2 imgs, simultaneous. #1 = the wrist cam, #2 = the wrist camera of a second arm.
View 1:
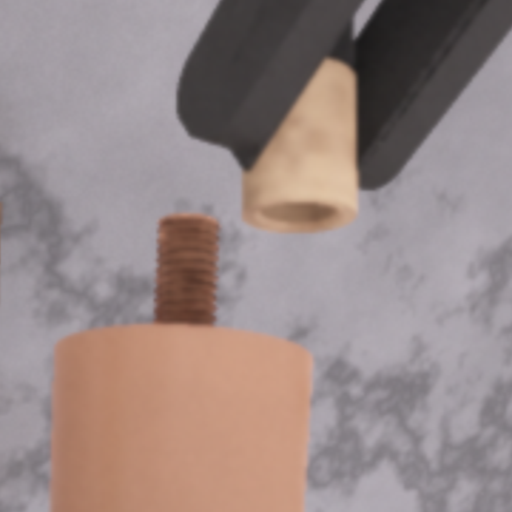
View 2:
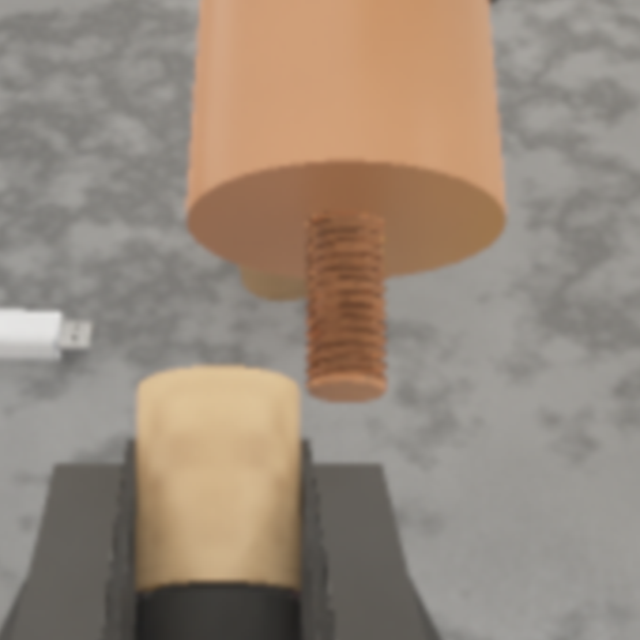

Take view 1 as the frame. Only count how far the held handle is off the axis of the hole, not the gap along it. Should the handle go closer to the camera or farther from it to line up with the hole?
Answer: Farther

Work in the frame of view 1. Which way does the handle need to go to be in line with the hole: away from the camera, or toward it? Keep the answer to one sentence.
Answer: It needs to go away from the camera.

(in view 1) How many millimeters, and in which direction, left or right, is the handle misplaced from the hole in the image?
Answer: 10.3 mm, left

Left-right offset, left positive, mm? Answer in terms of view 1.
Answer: 10.3 mm

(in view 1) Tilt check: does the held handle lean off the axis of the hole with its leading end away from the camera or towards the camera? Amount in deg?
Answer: 0°

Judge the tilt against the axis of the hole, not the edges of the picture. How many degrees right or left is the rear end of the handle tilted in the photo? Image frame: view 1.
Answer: 2° left.

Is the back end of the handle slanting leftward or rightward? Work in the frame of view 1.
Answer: It slants leftward.

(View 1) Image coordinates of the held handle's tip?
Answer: (189,222)

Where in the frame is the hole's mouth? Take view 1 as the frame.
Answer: (298,216)

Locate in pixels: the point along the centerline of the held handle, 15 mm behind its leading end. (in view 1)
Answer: (182,379)

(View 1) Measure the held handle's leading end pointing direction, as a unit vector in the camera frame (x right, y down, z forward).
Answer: [0.05, -0.97, 0.23]

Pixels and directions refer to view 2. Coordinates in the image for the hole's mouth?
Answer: (218,389)

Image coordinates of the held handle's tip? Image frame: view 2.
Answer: (346,392)

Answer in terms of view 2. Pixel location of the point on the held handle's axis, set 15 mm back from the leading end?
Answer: (345,197)

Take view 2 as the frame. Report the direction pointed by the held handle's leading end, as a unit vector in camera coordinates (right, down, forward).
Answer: [-0.02, 0.91, -0.42]

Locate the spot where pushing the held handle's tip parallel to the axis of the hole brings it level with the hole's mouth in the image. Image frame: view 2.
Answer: (347,409)

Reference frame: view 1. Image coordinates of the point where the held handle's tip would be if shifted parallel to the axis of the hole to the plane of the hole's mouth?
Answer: (189,209)

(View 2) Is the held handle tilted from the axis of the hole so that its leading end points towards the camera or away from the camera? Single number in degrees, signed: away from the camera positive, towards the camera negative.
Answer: -1
